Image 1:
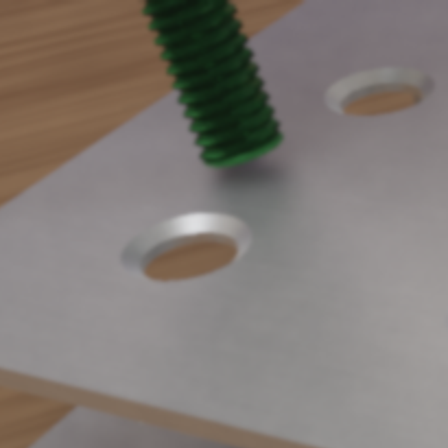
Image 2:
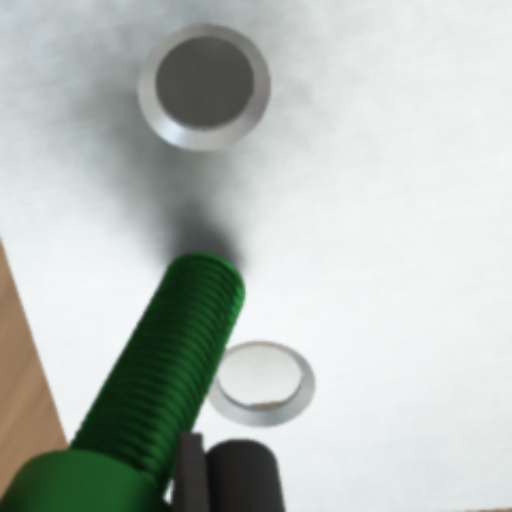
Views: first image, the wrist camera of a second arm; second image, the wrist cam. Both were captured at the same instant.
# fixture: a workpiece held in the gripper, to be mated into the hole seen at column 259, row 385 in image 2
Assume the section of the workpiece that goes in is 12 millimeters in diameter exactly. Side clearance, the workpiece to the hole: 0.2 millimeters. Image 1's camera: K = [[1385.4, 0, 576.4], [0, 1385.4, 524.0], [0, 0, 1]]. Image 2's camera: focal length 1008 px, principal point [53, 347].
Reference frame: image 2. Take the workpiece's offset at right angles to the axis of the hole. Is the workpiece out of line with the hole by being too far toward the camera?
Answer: Yes
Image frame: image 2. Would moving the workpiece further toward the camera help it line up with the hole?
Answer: No
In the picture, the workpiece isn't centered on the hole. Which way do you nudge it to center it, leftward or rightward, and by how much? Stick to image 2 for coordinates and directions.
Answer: Rightward, 8.0 mm
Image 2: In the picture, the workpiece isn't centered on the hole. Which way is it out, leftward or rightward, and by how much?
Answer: Leftward, 8.0 mm
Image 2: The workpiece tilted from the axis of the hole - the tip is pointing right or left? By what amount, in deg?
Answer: Right, 12 degrees
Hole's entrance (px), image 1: [186, 246]
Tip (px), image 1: [244, 151]
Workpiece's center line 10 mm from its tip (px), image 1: [216, 78]
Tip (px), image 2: [205, 287]
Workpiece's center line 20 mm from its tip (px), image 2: [165, 369]
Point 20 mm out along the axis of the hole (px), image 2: [260, 476]
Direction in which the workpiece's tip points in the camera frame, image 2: [0.36, -0.55, 0.75]
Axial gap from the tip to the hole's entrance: 2.7 mm
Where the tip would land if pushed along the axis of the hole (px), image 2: [205, 277]
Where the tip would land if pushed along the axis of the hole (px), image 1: [249, 169]
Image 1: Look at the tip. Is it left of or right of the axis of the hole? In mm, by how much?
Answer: Right, 10.4 mm
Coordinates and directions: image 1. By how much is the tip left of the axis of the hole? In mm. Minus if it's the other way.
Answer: -10.4
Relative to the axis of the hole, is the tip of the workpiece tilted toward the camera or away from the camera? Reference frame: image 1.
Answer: Toward
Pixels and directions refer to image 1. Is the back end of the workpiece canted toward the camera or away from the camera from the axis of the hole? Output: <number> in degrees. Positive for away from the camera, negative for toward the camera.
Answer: 10
